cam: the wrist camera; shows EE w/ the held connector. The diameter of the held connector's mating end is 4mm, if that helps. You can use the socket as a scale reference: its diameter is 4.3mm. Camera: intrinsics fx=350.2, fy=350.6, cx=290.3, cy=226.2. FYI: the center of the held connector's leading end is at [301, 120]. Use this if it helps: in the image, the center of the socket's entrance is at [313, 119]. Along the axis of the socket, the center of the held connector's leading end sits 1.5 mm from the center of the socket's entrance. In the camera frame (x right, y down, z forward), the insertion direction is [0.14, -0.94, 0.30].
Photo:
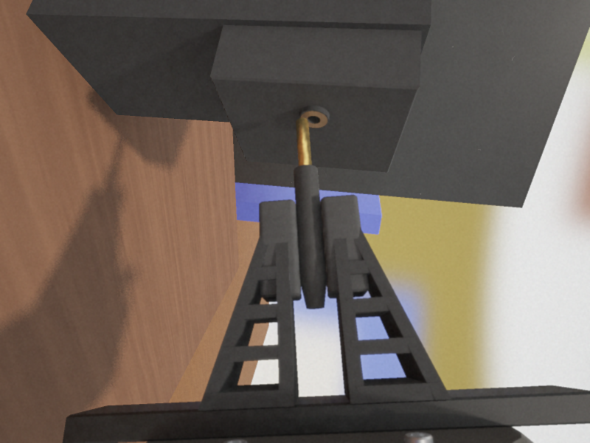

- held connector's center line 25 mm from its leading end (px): [307, 191]
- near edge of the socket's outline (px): [314, 115]
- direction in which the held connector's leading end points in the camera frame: [-0.05, -0.94, 0.34]
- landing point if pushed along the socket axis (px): [302, 116]
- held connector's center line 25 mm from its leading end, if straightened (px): [291, 192]
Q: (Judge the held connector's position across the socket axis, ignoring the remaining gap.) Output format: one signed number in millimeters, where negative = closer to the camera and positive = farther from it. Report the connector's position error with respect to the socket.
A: -0.8
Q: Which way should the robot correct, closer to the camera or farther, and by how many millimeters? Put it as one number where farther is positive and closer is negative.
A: +0.8 mm
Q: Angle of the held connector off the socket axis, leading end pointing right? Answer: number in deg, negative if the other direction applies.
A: -11
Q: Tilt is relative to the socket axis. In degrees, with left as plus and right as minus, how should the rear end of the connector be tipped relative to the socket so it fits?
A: +11°
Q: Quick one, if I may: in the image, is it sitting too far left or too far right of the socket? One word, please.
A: left
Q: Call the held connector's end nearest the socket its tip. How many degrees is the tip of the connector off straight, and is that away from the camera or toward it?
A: 2°, away from the camera
